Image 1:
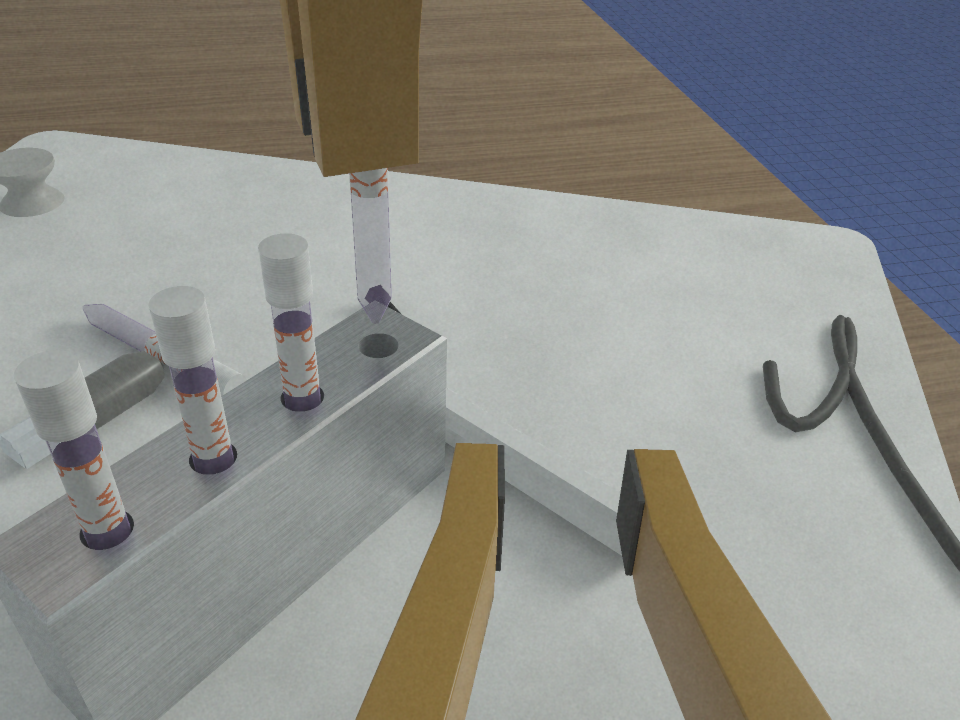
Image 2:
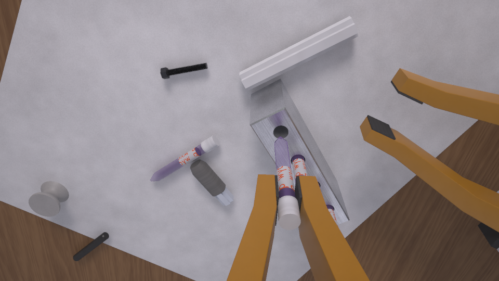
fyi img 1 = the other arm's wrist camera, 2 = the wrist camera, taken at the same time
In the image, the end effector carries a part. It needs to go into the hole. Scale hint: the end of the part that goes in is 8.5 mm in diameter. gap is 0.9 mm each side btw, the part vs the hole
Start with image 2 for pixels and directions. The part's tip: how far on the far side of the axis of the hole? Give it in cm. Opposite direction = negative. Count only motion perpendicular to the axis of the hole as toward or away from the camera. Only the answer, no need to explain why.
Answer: 0.01
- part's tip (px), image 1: (375, 321)
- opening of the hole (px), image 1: (378, 345)
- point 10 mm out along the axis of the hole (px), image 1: (376, 314)
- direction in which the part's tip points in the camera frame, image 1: [-0.03, 0.77, 0.64]
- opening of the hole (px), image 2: (280, 132)
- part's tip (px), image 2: (280, 138)
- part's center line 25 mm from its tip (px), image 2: (282, 159)
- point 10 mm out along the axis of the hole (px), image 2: (281, 139)
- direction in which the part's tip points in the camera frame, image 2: [0.02, -0.52, 0.86]
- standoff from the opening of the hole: 0.73 cm
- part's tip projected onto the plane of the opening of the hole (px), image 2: (279, 132)
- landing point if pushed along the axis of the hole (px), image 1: (376, 343)
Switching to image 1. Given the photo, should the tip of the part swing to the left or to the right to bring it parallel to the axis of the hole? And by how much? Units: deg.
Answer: 0 degrees
